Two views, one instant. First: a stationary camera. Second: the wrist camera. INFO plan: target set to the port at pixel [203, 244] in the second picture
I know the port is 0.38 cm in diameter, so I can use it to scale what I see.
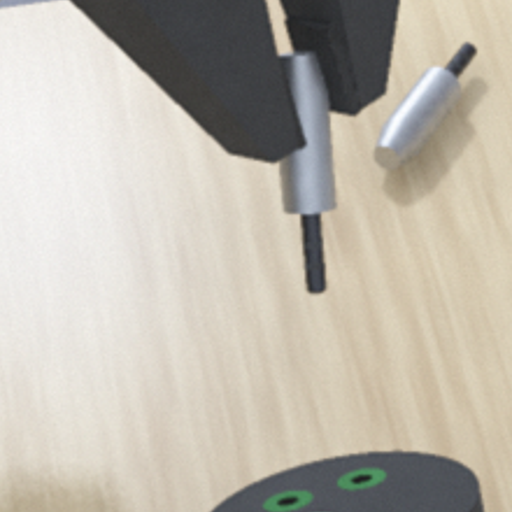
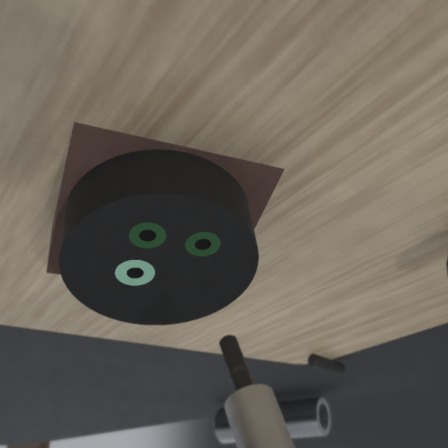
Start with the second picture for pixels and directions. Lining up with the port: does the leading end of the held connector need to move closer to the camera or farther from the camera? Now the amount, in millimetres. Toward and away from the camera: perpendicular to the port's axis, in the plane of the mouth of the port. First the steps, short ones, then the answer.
The second picture: tip at (227, 339), port at (203, 244)
The first picture: tip at (316, 292), port at (361, 479)
Let g be the gap along the axis, d the offset away from the second picture's camera, and s the offset to the right in the second picture
s ≈ 2.7 mm
In the second picture it looks 18.6 mm out along the axis: 0.72 g + 0.7 d - 0.01 s = 18.6
In the first picture it looks 31.4 mm out along the axis: 0.93 g - 0.31 d + 0.22 s = 31.4
Solving: g = 31.3 mm, d = -5.6 mm
Final answer: farther, 5.6 mm
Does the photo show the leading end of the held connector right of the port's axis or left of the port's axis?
right
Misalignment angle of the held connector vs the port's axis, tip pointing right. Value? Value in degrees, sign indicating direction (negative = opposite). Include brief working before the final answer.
Tip at (227, 339)
20 mm back along its center line: (259, 429)
If it were straight, that would be at (239, 436)
The difference has a component of 20.1 px right
At about 5.95 px/mm, that's 20.1 / 5.95 = 3.4 mm
Its tail end leans asin(3.4 / 20) = 10° that way, so its tip points left
Final answer: -10
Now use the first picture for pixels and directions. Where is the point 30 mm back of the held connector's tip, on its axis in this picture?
(302, 112)
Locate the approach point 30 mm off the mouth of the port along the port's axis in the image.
(328, 311)
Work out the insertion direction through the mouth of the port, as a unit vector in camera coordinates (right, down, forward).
[0.16, 0.93, 0.33]
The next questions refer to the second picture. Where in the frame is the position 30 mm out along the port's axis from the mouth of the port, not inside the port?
(214, 351)
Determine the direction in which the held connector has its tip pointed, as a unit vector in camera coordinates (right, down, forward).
[-0.34, -0.67, 0.66]
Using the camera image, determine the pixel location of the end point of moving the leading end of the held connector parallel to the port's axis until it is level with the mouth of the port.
(212, 225)
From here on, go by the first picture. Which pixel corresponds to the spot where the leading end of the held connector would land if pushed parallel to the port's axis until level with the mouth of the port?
(351, 466)
